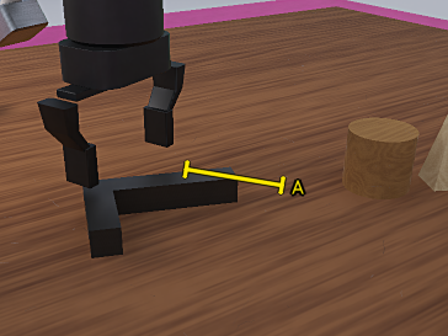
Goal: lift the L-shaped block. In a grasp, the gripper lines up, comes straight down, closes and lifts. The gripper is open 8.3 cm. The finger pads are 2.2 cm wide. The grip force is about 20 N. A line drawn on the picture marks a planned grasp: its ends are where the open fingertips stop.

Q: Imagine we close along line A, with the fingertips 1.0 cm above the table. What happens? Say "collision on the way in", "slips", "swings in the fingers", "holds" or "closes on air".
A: slips
